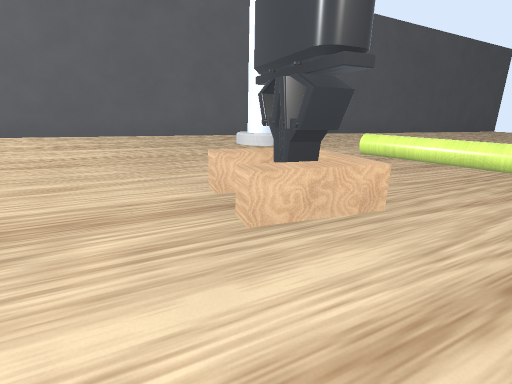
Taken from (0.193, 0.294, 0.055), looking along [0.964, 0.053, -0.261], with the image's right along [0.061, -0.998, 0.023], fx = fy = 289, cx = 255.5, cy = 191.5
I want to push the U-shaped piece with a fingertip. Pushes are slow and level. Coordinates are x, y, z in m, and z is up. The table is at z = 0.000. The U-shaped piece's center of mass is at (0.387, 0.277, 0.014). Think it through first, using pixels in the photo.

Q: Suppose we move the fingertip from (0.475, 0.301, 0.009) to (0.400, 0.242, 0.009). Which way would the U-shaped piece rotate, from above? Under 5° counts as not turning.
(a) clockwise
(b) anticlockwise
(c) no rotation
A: Center of mass: (297, 176)
Path: (265, 161) to (343, 180)
Looking along the push, its line passes 0.036 m left of the center of mass.
Pushing on the left turns it clockwise.
Answer: a
